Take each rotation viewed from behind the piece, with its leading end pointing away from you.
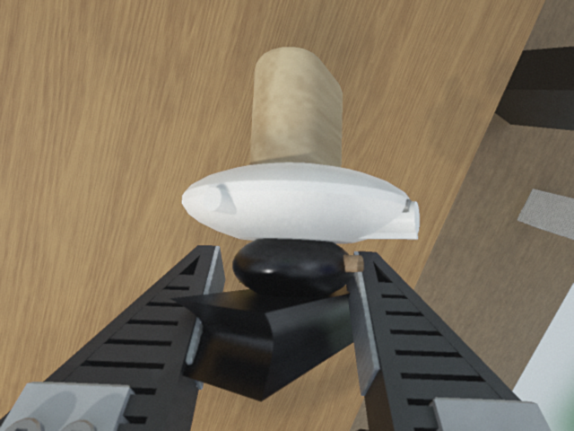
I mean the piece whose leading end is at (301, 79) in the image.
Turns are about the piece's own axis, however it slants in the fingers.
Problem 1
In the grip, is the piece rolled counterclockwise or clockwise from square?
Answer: counterclockwise
